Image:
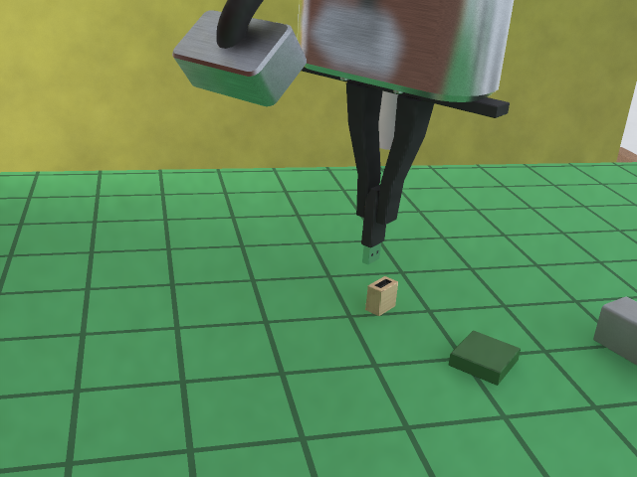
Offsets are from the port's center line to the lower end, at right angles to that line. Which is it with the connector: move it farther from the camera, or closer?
Move it farther from the camera, 5.9 mm.
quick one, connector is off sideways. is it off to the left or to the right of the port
to the left
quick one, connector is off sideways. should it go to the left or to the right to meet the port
to the right
